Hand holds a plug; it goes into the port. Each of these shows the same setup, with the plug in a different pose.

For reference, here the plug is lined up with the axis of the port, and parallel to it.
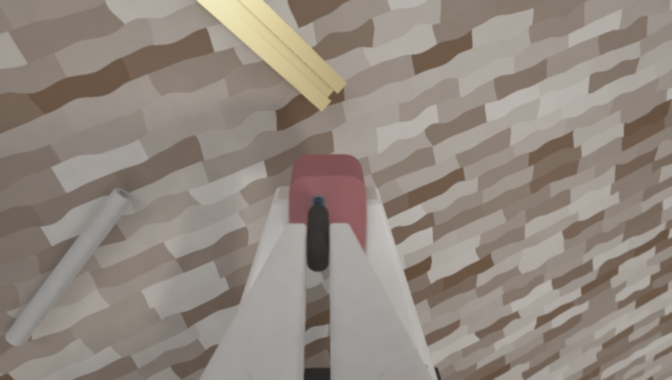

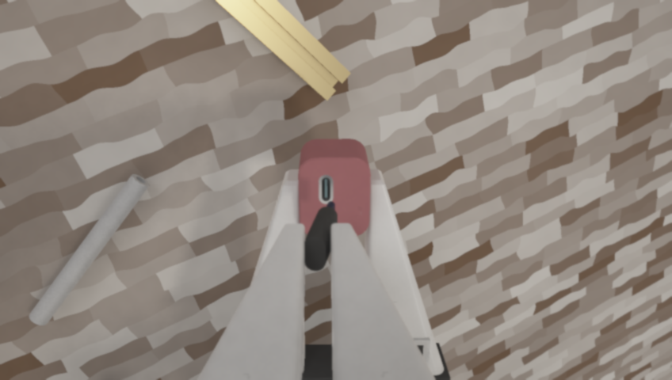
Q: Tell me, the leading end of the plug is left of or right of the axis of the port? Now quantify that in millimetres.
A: 1.5 mm right

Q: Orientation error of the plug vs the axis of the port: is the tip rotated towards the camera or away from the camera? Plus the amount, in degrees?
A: 3° away

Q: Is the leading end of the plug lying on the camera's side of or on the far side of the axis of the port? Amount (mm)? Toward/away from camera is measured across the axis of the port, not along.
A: 2.2 mm to the far side
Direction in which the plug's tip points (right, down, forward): [0.15, -0.35, 0.93]

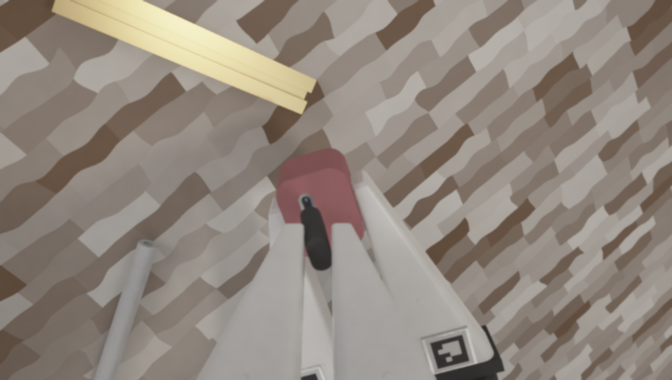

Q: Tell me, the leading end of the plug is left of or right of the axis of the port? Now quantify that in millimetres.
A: 0.7 mm right

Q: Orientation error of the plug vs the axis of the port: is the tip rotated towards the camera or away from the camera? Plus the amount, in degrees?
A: 3° away

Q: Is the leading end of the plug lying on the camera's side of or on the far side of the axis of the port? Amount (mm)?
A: 1.4 mm to the camera's side
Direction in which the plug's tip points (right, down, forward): [-0.12, -0.36, 0.93]

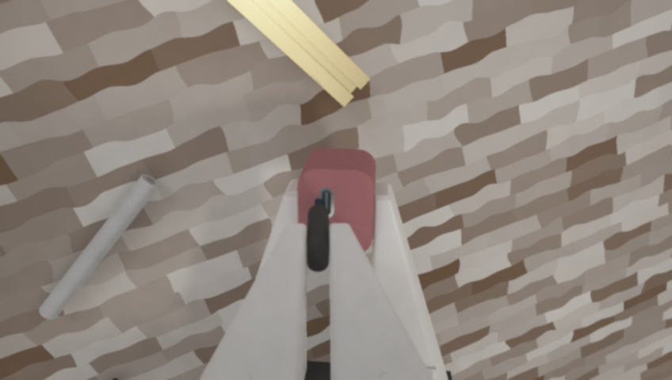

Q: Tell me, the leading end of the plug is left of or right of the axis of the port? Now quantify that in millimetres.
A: 1.8 mm left

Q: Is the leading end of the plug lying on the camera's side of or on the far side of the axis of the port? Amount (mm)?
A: 2.1 mm to the far side
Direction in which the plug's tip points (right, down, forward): [-0.02, -0.40, 0.92]

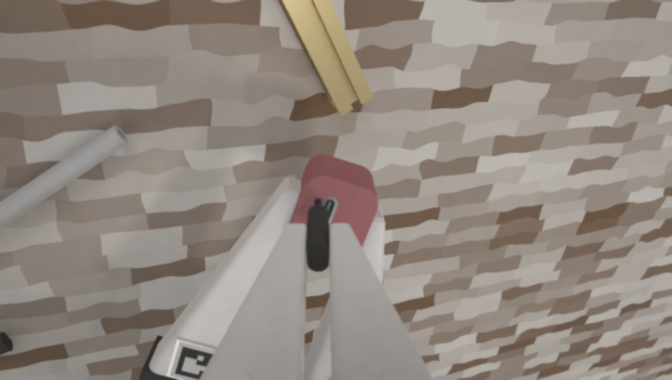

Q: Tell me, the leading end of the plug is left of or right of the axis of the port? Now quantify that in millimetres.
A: 2.7 mm left

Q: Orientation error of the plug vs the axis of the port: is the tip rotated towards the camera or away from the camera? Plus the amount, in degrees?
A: 0°

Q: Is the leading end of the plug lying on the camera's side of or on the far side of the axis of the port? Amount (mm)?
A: 0.8 mm to the camera's side
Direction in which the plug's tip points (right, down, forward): [-0.02, -0.40, 0.92]

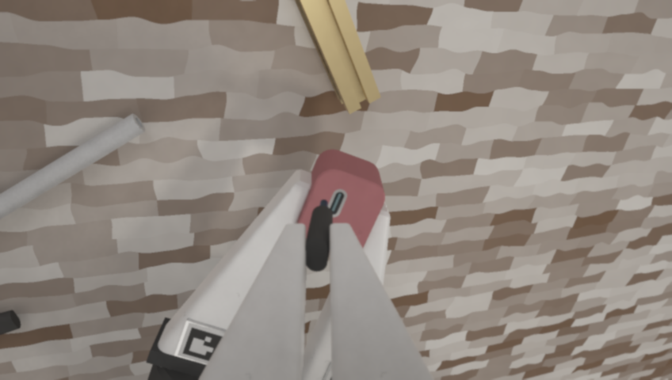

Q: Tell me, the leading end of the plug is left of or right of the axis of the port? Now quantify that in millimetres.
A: 4.1 mm left

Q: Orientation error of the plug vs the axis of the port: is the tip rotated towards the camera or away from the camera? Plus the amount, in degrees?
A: 1° away

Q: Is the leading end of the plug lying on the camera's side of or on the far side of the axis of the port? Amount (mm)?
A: 1.9 mm to the camera's side
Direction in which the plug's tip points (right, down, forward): [0.05, -0.38, 0.93]

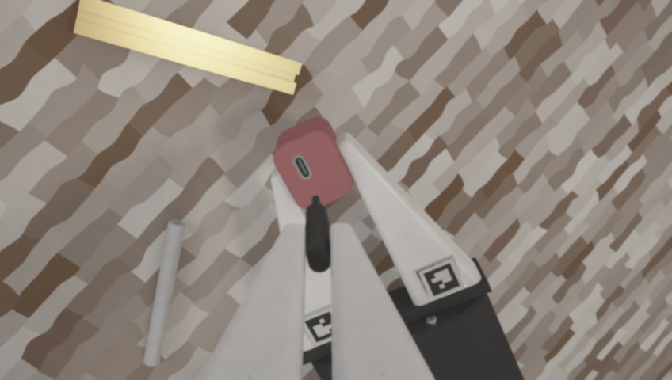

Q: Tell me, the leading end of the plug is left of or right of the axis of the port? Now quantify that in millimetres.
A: 6.1 mm right

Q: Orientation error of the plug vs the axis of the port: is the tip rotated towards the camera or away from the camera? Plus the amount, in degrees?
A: 3° towards

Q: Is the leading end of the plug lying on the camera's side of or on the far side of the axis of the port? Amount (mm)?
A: 3.6 mm to the camera's side
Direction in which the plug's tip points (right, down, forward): [-0.03, -0.45, 0.89]

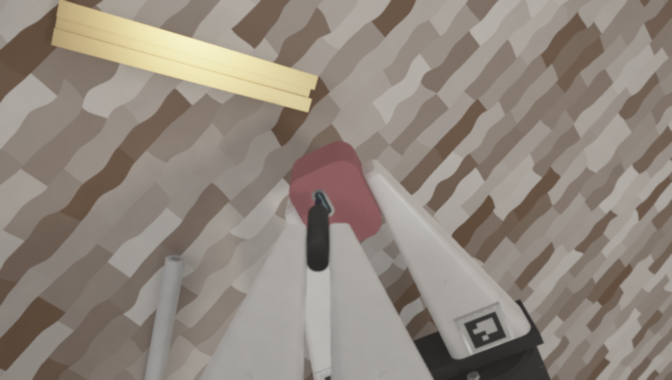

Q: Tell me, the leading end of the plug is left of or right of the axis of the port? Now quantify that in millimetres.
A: 1.4 mm left

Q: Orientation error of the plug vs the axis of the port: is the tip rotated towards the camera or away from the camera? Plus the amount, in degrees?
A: 0°

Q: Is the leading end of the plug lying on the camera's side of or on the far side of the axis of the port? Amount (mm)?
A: 0.8 mm to the camera's side
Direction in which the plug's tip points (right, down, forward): [-0.02, -0.40, 0.92]
